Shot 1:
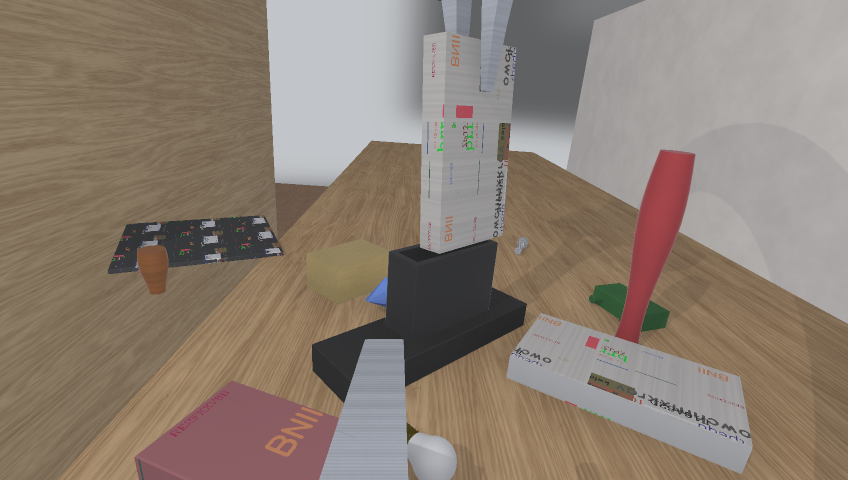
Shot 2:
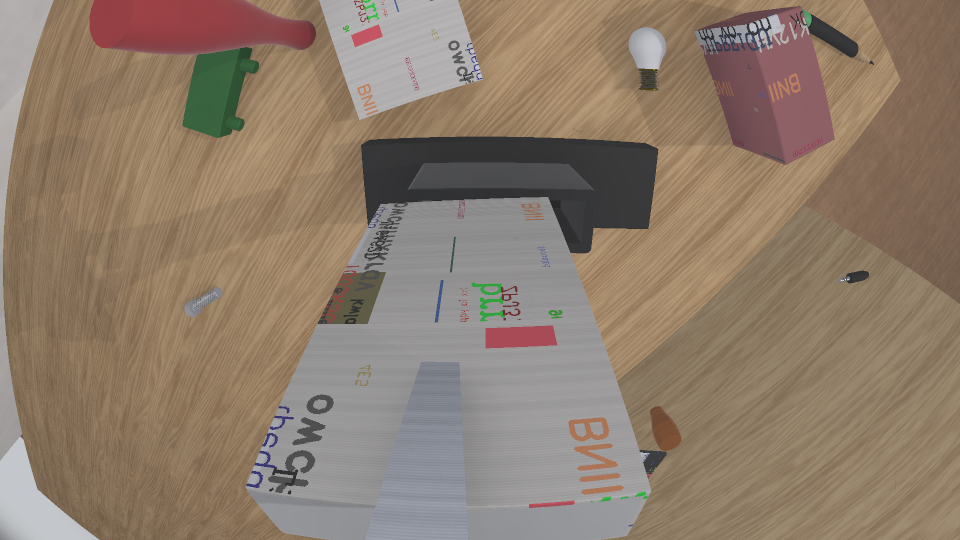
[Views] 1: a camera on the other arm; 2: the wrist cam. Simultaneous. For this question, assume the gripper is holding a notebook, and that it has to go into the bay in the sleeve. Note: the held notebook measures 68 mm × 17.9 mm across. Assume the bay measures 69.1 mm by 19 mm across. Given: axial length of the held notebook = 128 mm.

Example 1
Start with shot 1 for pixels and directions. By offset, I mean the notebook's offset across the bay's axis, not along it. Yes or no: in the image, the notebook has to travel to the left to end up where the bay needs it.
Yes

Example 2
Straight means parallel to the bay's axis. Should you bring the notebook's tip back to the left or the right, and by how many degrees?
The left, 3.3°

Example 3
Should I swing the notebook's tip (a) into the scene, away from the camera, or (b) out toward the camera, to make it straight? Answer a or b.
a

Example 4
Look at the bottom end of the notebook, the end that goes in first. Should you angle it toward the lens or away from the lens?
away

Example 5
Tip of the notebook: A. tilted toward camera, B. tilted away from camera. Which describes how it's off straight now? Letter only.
A

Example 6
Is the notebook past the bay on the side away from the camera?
Yes

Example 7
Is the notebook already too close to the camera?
No

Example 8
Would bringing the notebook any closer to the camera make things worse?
No
